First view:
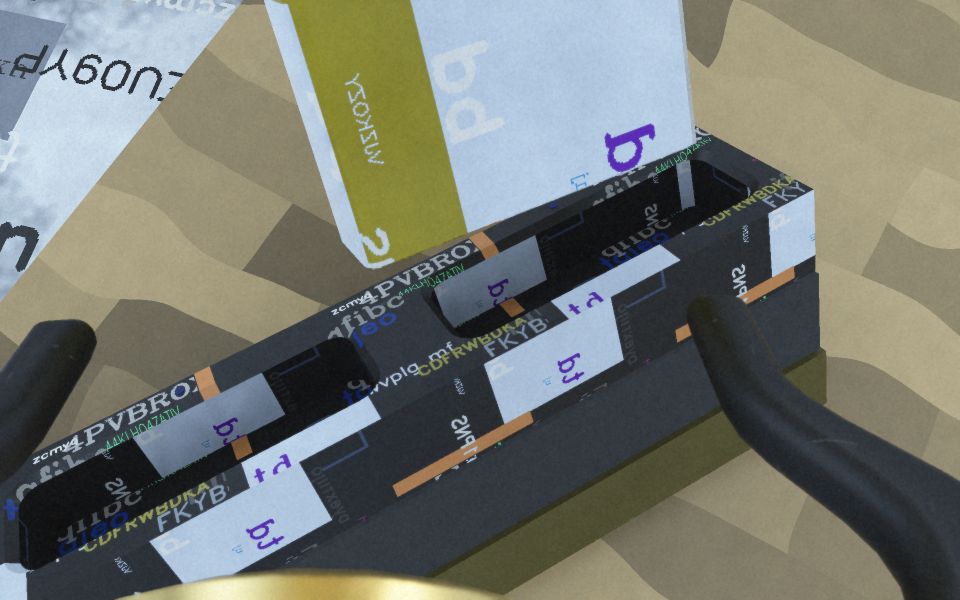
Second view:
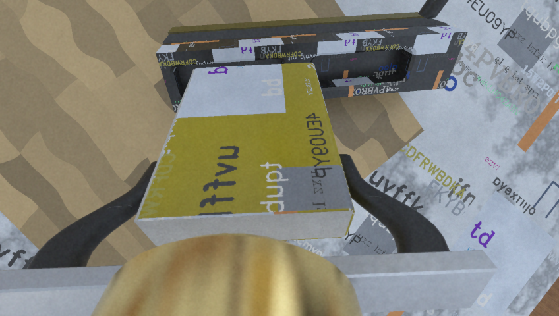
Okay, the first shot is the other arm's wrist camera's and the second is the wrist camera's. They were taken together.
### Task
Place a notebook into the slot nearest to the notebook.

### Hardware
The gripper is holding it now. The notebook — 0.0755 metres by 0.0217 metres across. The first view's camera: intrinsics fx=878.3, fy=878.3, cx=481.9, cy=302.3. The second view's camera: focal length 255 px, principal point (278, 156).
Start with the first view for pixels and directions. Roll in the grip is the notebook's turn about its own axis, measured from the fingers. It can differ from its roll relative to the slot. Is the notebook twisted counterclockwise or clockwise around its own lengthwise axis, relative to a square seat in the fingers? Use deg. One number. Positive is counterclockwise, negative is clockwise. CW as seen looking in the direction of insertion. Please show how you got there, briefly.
Across its leading end, its midline runs from (353, 255) to (669, 133)
Square in the fingers, that would run from (352, 253) to (671, 134)
So it's rolled about 1° counterclockwise
Answer: 1
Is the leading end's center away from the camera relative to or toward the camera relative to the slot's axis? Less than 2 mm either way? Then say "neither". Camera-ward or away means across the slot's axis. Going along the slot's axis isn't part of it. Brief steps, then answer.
The first view: leading end at (520, 190), slot at (589, 235)
The second view: leading end at (255, 80), slot at (231, 80)
Let g be the gap along the axis, d the offset away from the first view's camera, and s the offset to the right in the first view
s ≈ -12.6 mm
In the first view it looks 12.3 mm out along the axis: 0.82 g + 0.57 d + 0.02 s = 12.3
In the second view it looks -1.1 mm out along the axis: 0.37 g + 0.9 d - 0.21 s = -1.1
Solving: g = 25.5 mm, d = -14.6 mm
Answer: toward
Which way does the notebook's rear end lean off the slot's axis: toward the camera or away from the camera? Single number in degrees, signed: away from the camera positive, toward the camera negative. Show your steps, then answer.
If it were straight, the notebook would be seen about 59° from end-on
It's seen about 68° from end-on
Its rear end leans 68 - 59 = 9° away from the camera, so its leading end points toward the camera
Answer: 9
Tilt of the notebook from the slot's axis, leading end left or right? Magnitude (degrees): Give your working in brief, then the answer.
Leading end at (520, 190)
30 mm back along its center line: (490, 49)
If it were straight, that would be at (485, 58)
The difference has a component of 6.6 px right
At about 5.24 px/mm, that's 6.6 / 5.24 = 1.3 mm
Its rear end leans asin(1.3 / 30) = 2° that way, so its leading end points left
Answer: left, 2 deg
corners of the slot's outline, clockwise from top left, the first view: (422, 284), (693, 148), (759, 186), (465, 338)
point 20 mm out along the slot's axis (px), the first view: (573, 164)
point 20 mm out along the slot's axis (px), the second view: (230, 91)
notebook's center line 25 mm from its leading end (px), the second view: (254, 103)
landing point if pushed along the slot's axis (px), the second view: (253, 66)
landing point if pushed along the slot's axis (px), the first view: (544, 284)
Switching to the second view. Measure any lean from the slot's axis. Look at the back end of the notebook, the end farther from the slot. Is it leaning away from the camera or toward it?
Away
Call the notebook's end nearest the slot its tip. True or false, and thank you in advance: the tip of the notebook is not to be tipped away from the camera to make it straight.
False
